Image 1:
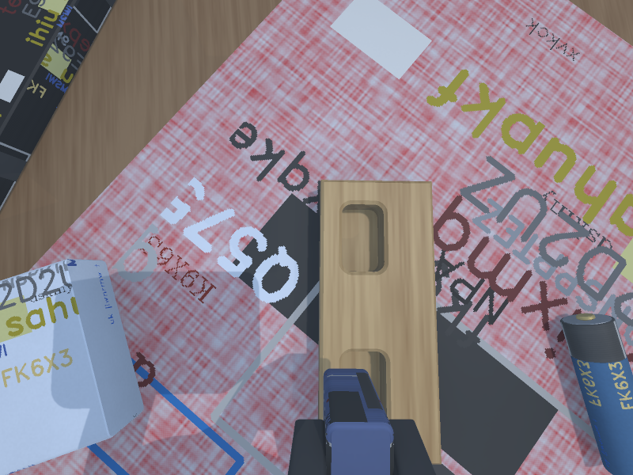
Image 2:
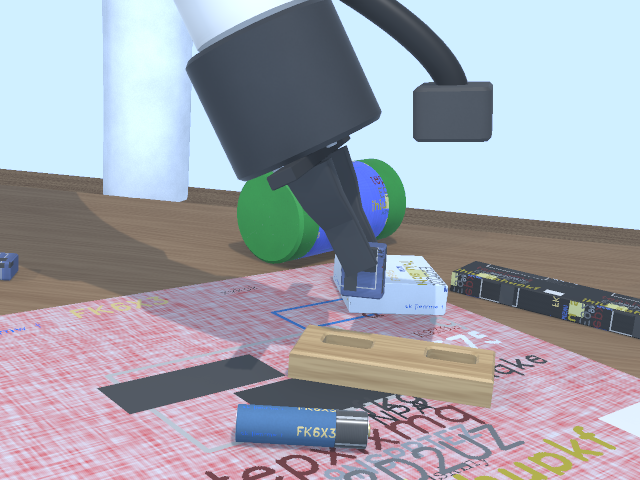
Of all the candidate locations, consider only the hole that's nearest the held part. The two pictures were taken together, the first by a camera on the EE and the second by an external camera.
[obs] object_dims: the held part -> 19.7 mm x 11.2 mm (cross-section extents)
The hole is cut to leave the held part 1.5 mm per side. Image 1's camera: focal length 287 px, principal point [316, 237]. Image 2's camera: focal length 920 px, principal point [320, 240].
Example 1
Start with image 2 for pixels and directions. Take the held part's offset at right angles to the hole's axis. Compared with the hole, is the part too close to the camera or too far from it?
Too far

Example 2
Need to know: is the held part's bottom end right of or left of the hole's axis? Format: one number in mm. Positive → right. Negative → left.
5

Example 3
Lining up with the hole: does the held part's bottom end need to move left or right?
left

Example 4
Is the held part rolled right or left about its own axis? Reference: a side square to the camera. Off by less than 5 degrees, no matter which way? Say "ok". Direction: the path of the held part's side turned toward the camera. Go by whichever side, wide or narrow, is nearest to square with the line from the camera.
left
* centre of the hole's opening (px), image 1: [364, 389]
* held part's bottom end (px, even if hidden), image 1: [345, 408]
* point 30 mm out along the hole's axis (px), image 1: [391, 449]
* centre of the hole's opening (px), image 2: [348, 339]
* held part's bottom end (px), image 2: [362, 294]
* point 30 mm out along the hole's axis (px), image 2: [353, 278]
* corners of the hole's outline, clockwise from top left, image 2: [327, 331], [374, 338], [369, 348], [321, 341]
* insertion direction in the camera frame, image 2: [-0.08, 0.96, 0.25]
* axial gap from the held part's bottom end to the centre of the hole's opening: 20 mm
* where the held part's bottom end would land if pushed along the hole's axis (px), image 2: [358, 335]
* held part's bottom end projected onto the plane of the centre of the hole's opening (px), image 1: [338, 377]

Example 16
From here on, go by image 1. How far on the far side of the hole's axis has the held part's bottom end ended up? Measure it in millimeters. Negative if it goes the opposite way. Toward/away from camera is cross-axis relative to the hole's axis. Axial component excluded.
-6

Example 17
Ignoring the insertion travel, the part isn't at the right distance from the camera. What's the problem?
It's too close to the camera.

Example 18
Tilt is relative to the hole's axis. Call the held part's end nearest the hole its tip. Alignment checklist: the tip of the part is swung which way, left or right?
right
